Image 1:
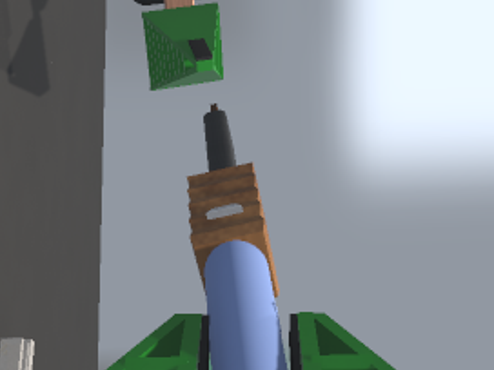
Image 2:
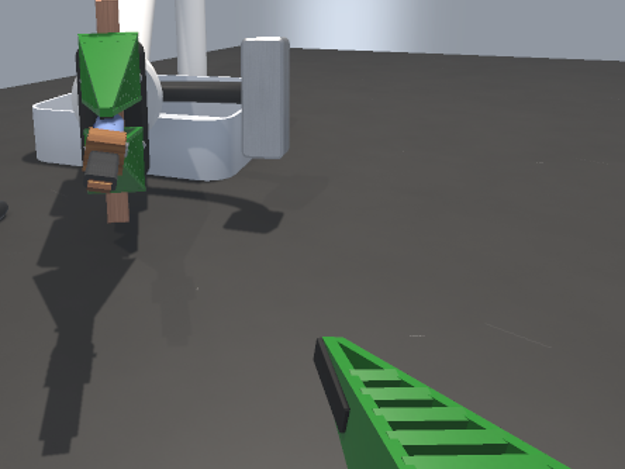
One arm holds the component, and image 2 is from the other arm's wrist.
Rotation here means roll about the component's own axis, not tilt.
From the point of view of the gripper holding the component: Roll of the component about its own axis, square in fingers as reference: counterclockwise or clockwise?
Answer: counterclockwise
